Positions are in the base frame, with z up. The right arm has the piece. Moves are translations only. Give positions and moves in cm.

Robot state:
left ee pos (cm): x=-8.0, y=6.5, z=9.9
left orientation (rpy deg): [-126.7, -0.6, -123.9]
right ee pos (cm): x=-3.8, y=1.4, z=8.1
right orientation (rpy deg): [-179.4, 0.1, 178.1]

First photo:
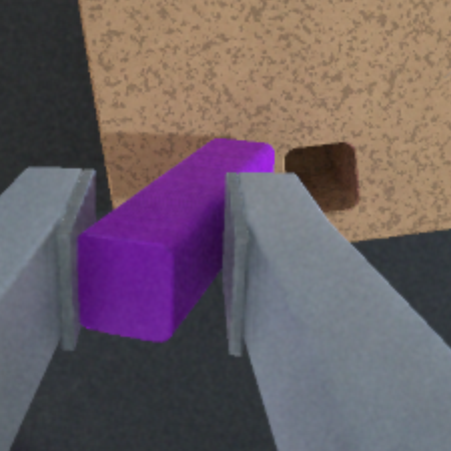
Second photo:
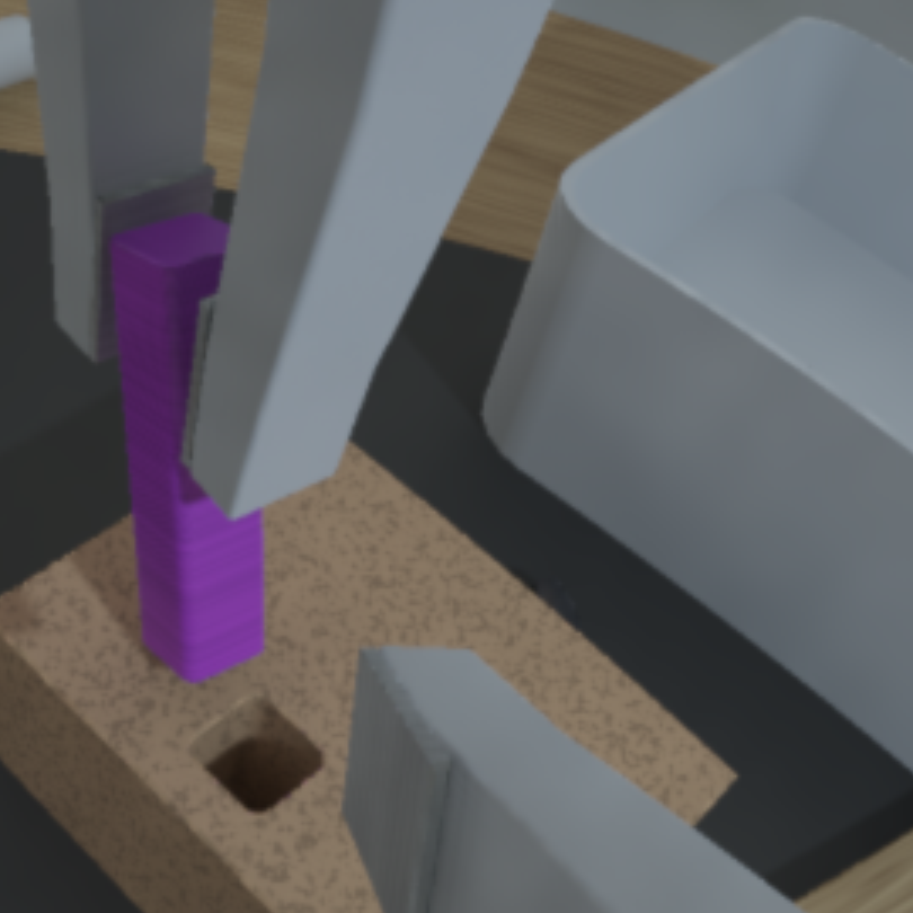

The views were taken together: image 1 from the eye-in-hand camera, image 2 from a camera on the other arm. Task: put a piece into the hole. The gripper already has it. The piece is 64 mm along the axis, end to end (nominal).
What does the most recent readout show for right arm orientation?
[-179.4, 0.1, 178.1]
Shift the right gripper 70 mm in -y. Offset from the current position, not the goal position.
x=0.0, y=-7.0, z=0.0
